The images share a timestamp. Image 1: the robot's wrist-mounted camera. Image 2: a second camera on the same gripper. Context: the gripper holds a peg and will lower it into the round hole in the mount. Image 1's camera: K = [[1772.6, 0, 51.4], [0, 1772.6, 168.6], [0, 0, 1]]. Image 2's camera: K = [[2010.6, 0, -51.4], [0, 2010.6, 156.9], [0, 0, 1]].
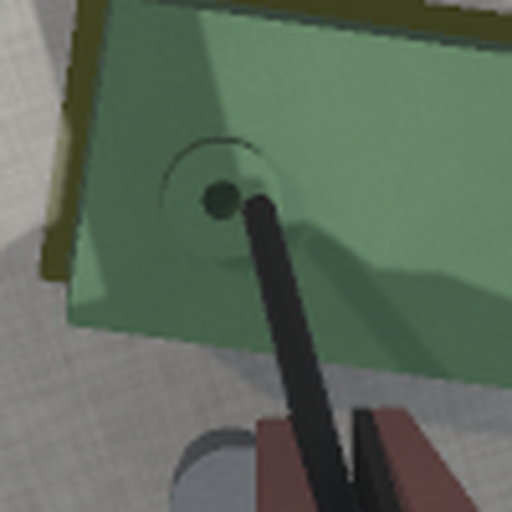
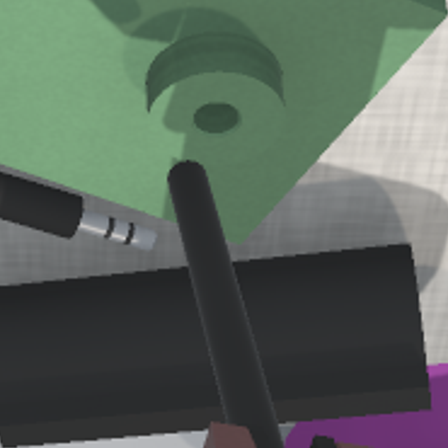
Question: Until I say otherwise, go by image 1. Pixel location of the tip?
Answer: (258, 209)
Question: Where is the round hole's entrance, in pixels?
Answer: (222, 201)
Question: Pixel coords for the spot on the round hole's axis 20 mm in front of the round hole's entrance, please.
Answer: (235, 227)
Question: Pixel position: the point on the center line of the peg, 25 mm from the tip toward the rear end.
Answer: (287, 322)
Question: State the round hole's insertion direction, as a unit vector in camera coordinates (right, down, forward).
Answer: [0.02, -0.13, 0.99]
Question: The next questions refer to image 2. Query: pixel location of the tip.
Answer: (187, 178)
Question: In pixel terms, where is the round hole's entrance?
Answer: (216, 120)
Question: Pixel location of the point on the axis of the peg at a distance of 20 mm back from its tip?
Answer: (213, 276)
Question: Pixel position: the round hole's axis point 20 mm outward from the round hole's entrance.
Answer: (226, 263)
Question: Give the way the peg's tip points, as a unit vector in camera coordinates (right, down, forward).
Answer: [-0.02, -0.47, 0.88]
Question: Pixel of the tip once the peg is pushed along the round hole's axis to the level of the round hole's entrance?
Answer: (183, 114)
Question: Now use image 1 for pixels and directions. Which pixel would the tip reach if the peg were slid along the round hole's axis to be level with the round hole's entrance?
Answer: (251, 198)
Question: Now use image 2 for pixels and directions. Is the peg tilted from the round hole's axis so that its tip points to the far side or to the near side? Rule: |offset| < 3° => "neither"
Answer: far side
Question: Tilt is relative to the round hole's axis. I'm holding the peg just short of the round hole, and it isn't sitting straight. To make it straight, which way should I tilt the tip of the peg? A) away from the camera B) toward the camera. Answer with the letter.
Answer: B
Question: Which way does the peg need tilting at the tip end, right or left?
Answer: Right
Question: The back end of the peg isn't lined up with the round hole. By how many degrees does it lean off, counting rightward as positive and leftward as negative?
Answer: +5.9°
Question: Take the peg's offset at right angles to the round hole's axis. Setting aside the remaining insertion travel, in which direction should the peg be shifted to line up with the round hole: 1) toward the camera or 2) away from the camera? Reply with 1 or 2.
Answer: 2
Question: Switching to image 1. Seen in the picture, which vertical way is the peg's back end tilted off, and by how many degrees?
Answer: Down, 20.2°
